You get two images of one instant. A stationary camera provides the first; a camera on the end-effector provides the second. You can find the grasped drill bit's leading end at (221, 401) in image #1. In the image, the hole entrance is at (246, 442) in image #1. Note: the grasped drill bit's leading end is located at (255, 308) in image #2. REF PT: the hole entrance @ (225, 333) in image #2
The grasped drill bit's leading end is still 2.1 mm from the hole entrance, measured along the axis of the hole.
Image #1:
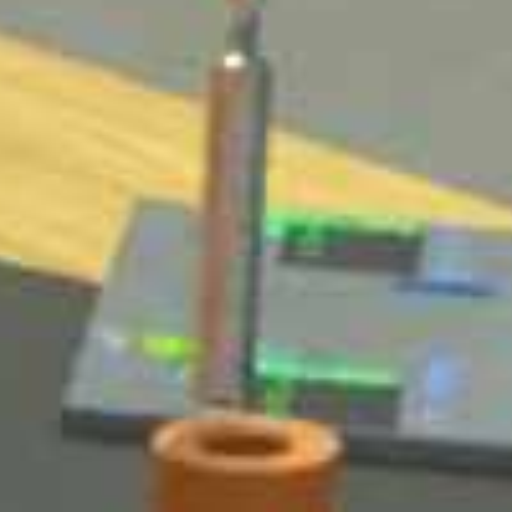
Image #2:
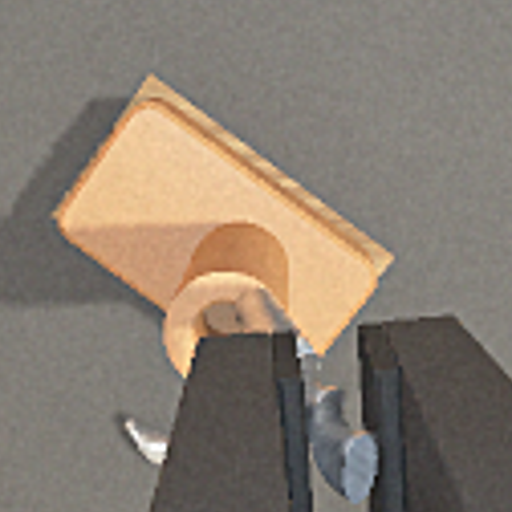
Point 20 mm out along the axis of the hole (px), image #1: (251, 217)
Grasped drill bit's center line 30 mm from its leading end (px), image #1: (240, 56)
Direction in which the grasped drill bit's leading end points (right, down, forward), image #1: [-0.05, 0.97, 0.22]
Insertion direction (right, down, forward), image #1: [-0.01, 0.93, 0.36]
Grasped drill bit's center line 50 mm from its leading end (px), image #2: (323, 412)
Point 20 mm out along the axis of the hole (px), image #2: (217, 370)
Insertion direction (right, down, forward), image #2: [0.11, -0.26, 0.96]
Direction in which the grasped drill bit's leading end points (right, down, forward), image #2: [-0.03, -0.25, 0.97]
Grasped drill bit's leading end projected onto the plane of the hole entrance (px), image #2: (256, 305)
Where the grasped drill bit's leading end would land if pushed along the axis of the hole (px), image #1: (220, 424)

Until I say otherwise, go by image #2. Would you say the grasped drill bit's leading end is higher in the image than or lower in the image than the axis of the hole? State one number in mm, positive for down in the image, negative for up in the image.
-3.8

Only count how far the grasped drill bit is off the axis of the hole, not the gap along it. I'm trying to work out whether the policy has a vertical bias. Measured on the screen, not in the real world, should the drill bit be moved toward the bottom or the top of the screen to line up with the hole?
Bottom

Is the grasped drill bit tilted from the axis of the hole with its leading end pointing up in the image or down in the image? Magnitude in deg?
Down, 1°

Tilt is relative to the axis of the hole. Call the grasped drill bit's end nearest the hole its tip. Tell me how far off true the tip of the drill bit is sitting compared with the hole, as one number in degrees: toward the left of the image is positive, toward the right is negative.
9°

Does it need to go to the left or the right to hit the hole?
left

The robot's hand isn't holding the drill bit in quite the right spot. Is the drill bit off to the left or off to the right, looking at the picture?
It's off to the right.

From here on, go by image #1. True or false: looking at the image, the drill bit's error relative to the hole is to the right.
False

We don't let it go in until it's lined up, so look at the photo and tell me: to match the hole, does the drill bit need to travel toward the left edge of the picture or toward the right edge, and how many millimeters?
Toward the right edge, 2.3 mm

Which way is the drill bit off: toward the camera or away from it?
Away from the camera, 4.9 mm.

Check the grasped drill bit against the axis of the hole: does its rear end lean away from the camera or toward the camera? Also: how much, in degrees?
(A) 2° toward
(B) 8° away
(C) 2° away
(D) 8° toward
B

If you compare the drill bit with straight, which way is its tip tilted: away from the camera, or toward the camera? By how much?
Toward the camera, 8 degrees

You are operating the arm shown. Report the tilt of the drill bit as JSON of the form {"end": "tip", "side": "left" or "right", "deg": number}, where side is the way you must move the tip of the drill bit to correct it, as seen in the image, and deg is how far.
{"end": "tip", "side": "right", "deg": 2}

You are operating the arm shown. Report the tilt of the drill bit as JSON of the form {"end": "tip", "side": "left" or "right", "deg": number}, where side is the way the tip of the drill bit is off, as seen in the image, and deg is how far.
{"end": "tip", "side": "left", "deg": 2}
